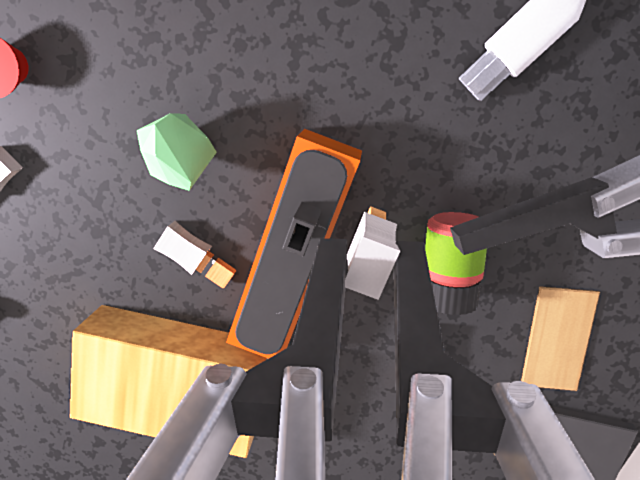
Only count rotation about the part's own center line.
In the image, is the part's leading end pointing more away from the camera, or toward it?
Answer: Away
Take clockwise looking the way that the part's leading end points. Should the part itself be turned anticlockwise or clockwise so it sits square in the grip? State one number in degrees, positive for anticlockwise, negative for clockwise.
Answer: 20
